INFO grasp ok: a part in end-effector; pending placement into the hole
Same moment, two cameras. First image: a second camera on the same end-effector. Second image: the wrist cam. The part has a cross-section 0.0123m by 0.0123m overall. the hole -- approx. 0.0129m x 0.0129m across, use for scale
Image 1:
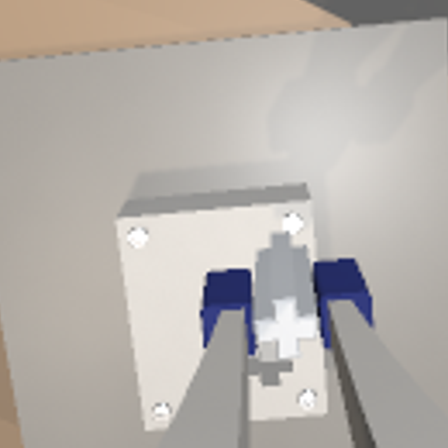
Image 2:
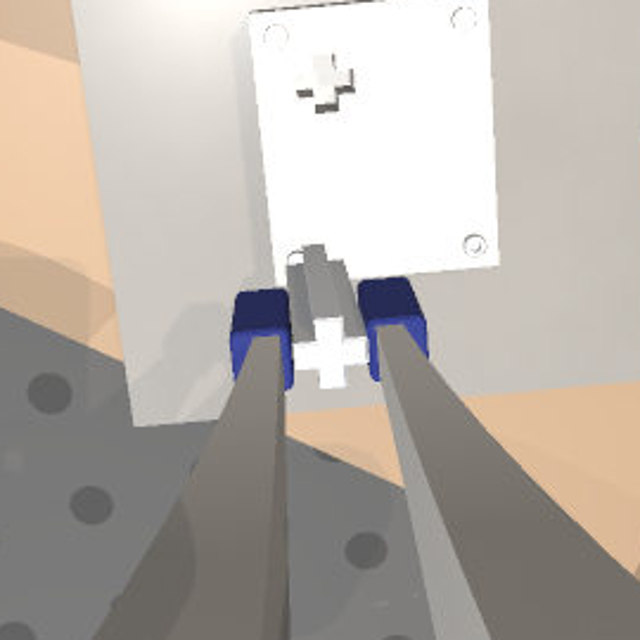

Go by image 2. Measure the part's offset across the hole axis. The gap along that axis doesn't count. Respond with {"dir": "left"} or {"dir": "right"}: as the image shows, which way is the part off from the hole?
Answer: {"dir": "left"}
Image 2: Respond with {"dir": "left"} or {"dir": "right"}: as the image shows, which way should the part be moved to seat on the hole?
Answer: {"dir": "right"}
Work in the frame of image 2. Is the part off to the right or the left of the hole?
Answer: It's off to the left.
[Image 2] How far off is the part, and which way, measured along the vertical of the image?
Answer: 37.5 mm toward the bottom
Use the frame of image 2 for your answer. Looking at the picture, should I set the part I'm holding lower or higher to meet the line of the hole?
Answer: higher
